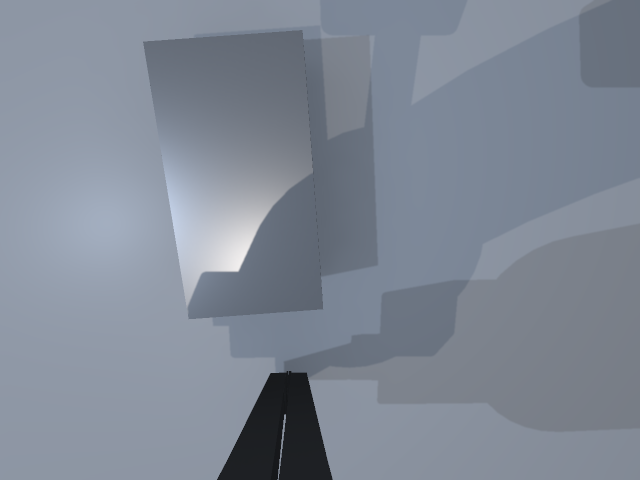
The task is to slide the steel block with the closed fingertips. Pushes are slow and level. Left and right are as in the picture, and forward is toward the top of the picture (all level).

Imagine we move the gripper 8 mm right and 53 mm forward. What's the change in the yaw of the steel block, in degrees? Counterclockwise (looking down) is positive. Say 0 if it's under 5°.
6
